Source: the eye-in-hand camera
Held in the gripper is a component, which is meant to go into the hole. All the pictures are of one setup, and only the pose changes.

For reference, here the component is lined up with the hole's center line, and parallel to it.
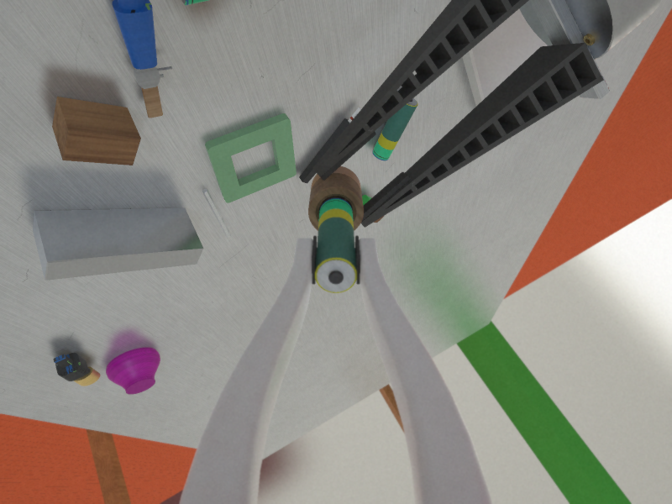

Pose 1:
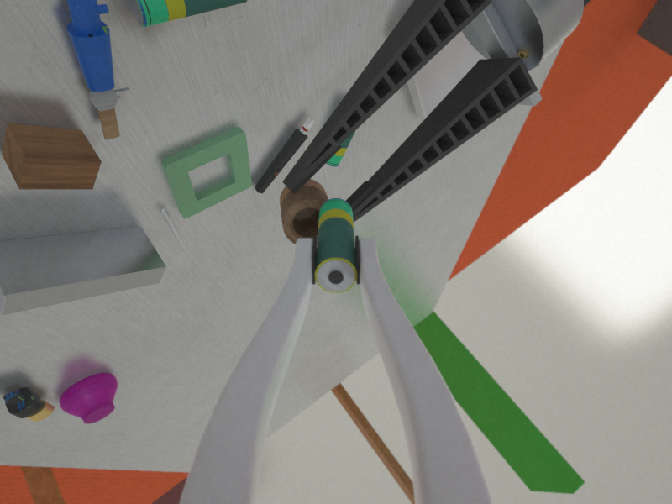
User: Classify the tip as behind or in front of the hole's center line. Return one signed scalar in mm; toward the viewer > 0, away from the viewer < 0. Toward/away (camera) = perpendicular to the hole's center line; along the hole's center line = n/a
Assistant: +5
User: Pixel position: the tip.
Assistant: (335, 213)
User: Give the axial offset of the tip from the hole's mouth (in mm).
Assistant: 7

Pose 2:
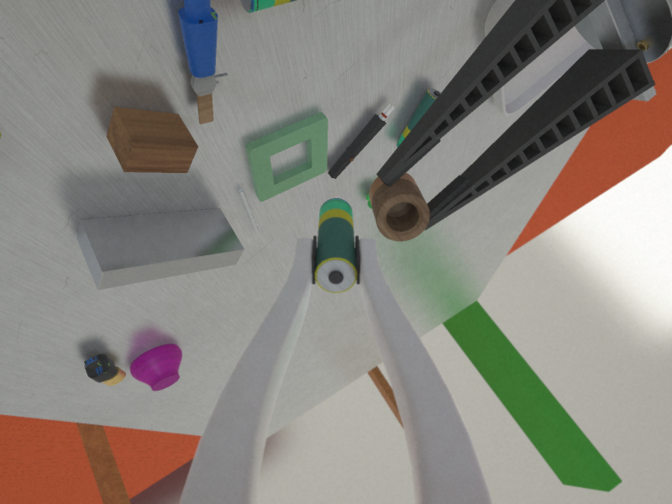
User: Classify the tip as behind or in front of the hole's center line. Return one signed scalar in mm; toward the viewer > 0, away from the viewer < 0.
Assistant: +13
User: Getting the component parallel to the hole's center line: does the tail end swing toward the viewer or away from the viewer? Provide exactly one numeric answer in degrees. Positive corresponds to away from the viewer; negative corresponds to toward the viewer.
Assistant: +4
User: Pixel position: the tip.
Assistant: (336, 213)
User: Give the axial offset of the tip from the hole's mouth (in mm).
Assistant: 2

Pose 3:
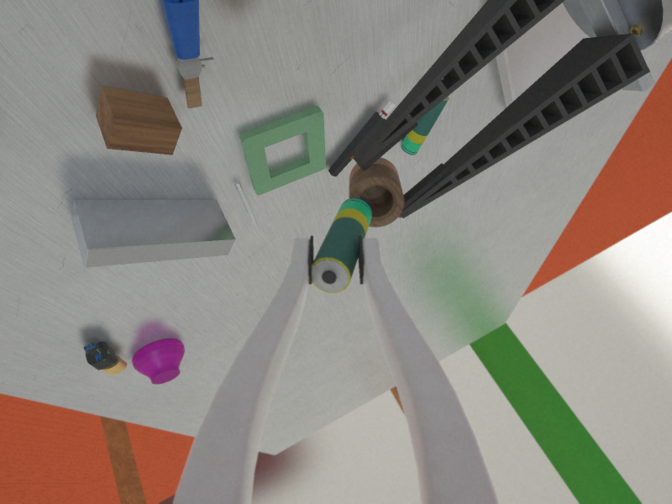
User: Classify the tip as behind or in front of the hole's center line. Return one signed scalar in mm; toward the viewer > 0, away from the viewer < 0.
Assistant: -2
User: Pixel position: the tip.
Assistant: (355, 212)
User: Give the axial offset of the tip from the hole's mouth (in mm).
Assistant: 4

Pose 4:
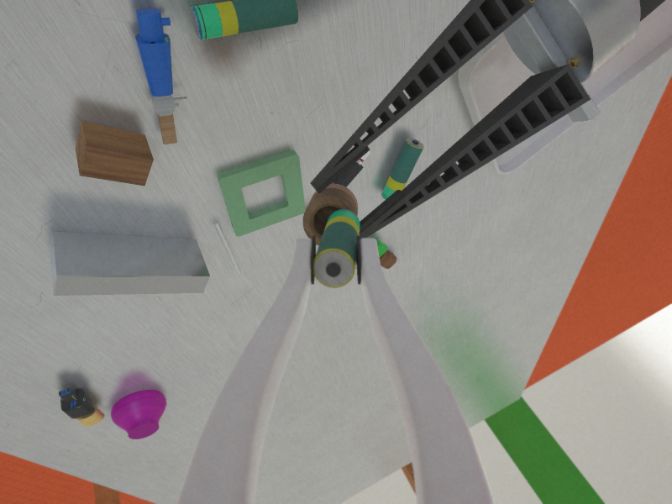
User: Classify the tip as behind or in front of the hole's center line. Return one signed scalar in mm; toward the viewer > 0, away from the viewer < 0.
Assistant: +1
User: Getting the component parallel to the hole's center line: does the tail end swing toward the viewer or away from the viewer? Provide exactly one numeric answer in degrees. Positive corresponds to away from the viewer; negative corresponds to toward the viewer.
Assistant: 0
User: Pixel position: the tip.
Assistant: (343, 224)
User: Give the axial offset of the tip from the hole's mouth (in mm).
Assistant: 2
